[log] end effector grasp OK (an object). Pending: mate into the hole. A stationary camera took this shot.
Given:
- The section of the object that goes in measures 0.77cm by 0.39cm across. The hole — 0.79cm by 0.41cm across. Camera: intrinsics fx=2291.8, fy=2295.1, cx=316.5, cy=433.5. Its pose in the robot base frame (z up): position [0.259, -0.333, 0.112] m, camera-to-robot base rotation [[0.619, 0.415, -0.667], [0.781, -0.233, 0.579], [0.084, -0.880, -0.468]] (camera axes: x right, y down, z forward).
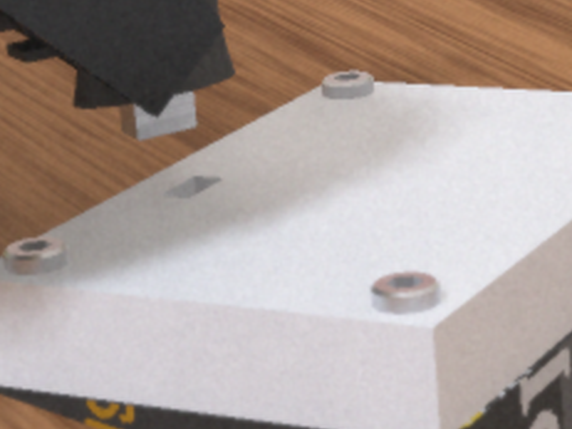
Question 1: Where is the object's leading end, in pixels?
(159, 130)

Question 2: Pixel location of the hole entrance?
(191, 187)

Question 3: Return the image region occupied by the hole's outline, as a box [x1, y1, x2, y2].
[157, 175, 224, 198]

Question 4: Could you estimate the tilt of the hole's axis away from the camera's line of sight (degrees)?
74°

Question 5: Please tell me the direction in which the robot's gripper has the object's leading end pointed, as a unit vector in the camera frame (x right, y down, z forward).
[0.07, 0.91, 0.41]

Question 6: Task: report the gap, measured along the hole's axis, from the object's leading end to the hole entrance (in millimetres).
5.5 mm

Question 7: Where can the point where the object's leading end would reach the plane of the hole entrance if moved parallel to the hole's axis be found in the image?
(164, 176)

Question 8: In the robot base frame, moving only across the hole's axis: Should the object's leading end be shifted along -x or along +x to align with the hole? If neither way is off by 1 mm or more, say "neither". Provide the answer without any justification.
+x

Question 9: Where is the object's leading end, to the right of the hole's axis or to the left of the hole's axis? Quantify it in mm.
Left, 2.9 mm

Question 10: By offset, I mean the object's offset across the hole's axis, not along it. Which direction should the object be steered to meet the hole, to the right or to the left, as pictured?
It should be steered to the right.

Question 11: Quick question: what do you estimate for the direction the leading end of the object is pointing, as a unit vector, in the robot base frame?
[0.14, 0.08, -0.99]

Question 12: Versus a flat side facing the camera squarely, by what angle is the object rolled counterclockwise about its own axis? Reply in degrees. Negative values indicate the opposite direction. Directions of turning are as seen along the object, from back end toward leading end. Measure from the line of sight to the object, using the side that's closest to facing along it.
27

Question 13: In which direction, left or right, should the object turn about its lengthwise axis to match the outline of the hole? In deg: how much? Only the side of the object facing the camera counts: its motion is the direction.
Right, 29°

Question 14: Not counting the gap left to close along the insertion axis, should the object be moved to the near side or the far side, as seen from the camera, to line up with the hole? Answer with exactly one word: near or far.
near

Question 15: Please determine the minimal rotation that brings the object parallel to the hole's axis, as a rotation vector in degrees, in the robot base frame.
[0, -2, 0]

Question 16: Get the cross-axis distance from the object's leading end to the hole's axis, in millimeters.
6.3 mm
